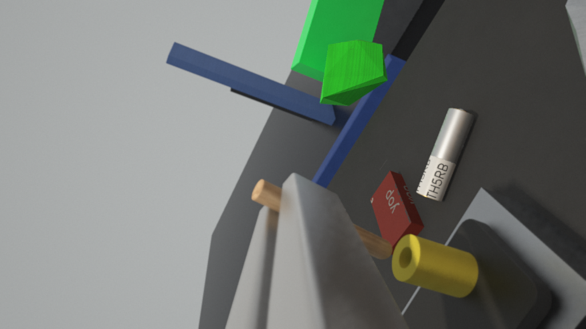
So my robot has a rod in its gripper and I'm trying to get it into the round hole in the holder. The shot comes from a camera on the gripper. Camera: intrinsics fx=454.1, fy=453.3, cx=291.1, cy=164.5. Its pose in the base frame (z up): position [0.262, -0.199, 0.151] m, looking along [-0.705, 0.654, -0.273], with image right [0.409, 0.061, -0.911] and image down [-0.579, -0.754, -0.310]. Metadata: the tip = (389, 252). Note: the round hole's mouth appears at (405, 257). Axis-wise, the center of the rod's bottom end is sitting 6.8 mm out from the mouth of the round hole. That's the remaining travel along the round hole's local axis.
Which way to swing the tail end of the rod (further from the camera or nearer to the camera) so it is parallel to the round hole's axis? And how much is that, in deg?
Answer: Further, 6 degrees
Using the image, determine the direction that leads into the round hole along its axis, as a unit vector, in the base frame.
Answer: [0.00, 0.00, -1.00]
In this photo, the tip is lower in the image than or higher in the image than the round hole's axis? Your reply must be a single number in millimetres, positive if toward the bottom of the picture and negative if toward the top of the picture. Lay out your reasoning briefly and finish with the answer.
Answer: Tip at (389, 252), round hole at (405, 257)
Gap along the axis ≈ 6.8 mm
Pushed straight in, it lands at (405, 257)
Its miss has a component of 0.1 px toward the bottom of the picture
Scale that way ≈ 2.77 px/mm
Offset = 0.1 / 2.77 = 0.0 mm
=> 0.0
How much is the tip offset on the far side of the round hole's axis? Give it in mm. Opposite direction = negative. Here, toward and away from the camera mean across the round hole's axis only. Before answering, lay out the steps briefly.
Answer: Tip at (389, 252), round hole at (405, 257)
Gap along the axis ≈ 6.8 mm
Pushed straight in, it lands at (405, 257)
Its miss has a component of 0.1 px nearer to the camera
Scale that way ≈ 1.54 px/mm
Offset = 0.1 / 1.54 = 0.1 mm
=> -0.1
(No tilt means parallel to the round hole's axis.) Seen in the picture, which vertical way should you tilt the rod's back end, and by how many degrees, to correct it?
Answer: Down, 7°
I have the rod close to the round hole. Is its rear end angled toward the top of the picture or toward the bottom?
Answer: Top
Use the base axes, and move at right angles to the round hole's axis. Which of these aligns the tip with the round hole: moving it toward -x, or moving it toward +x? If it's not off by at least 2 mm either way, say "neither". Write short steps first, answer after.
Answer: Move toward the bottom of the picture ≈ 0.0 mm, along [-0.58, -0.81, 0.00]
Move further from the camera ≈ 0.0 mm, along [-0.81, 0.58, 0.00]
x: 0.0 × -0.58 + 0.0 × -0.81 = 0.0 mm
=> neither
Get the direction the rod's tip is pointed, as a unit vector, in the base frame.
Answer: [-0.16, -0.04, -0.99]
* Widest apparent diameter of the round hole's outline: 22 px
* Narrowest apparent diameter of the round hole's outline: 12 px
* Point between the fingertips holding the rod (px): (298, 201)
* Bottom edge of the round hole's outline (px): (402, 268)
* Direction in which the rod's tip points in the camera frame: [0.83, 0.43, 0.36]
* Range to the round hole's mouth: 17.3 cm
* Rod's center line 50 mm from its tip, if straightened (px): (259, 213)
